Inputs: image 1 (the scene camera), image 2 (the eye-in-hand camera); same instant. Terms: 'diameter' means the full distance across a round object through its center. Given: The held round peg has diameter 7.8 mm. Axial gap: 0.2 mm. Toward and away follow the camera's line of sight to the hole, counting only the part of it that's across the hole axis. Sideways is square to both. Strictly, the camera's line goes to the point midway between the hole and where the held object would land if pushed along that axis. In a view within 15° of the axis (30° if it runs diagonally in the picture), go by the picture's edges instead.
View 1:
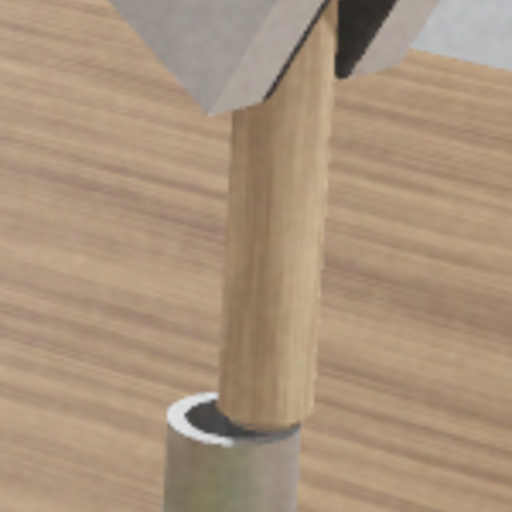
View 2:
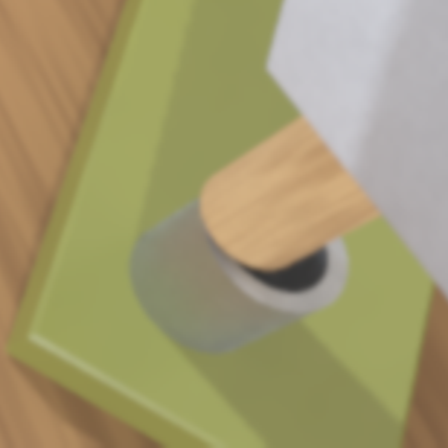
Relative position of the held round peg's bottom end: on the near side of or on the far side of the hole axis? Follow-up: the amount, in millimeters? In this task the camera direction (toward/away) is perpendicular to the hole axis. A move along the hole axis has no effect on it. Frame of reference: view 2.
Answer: 1.0 mm to the near side
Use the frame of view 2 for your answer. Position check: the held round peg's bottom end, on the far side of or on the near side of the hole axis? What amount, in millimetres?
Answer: 1.0 mm to the near side
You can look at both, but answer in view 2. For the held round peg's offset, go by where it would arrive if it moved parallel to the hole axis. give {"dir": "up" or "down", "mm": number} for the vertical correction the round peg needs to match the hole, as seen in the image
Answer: {"dir": "down", "mm": 2.2}
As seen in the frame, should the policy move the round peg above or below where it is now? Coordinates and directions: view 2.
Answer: Below
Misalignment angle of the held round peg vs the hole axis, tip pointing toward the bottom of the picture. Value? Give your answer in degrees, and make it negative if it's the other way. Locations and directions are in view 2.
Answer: 0
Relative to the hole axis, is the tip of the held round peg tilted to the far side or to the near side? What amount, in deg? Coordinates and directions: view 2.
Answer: 0 deg
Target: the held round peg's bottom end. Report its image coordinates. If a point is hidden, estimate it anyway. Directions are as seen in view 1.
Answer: (263, 416)
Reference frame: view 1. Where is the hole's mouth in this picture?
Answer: (234, 418)
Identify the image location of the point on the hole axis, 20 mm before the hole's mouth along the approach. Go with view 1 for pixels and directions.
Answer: (247, 184)
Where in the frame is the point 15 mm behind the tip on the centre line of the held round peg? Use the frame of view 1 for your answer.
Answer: (274, 242)
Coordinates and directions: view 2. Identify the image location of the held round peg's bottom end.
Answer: (246, 221)
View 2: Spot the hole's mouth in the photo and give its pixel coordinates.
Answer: (275, 241)
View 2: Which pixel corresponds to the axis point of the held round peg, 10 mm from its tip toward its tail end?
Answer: (307, 185)
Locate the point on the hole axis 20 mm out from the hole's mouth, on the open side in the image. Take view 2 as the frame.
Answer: (410, 165)
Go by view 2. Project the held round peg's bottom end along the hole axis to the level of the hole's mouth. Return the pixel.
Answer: (245, 222)
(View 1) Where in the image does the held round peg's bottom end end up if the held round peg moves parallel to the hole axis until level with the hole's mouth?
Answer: (263, 418)
